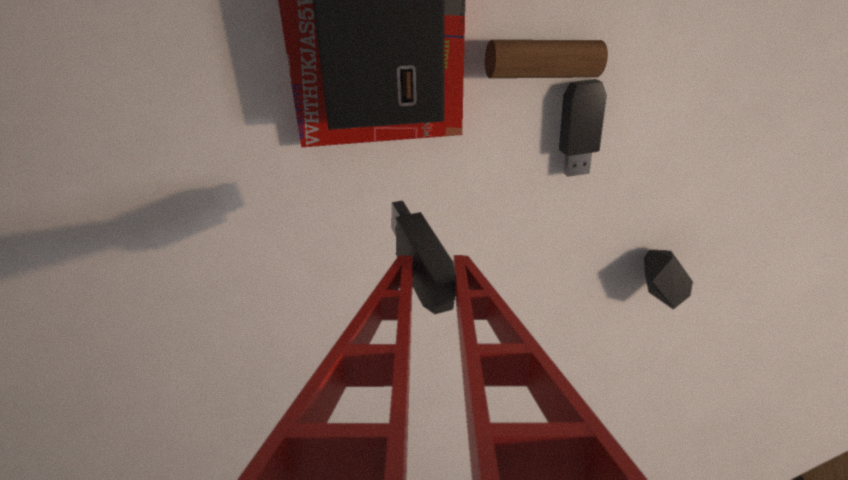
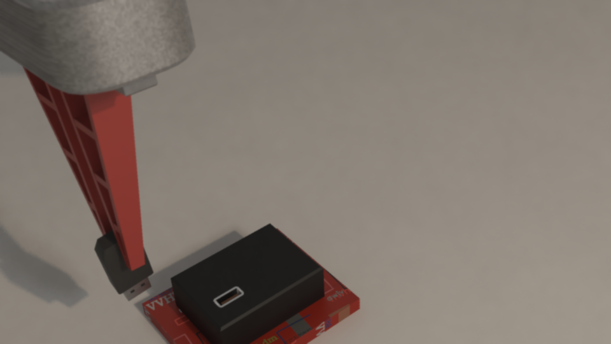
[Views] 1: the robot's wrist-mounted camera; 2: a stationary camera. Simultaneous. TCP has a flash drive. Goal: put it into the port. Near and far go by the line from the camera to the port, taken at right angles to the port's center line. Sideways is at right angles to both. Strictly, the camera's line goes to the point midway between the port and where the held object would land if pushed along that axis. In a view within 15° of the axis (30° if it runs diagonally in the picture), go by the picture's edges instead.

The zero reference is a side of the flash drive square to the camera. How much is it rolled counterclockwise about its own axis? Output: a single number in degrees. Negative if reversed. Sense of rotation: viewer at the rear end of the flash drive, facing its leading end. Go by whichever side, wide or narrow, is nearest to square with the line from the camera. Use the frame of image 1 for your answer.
-25

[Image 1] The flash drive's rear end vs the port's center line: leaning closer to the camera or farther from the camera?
farther

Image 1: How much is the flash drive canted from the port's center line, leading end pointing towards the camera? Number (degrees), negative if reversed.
12

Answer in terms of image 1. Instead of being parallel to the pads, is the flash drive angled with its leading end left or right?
left

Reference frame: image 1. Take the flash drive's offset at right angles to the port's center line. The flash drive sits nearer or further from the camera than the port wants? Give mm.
Further, 35 mm.
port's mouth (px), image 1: [406, 86]
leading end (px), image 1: [396, 214]
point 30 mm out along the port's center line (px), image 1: [421, 106]
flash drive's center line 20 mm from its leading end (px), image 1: [416, 247]
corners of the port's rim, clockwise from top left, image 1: [399, 69], [412, 68], [413, 102], [401, 103]
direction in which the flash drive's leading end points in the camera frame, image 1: [-0.36, -0.60, 0.72]
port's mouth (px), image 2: [228, 296]
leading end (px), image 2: [137, 290]
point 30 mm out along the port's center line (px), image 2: [222, 252]
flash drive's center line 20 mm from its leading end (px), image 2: [127, 268]
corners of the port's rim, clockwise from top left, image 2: [215, 300], [236, 287], [242, 293], [220, 306]
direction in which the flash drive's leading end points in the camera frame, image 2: [0.05, 0.61, 0.79]
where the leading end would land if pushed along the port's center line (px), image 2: [147, 327]
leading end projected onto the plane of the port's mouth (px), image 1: [388, 187]
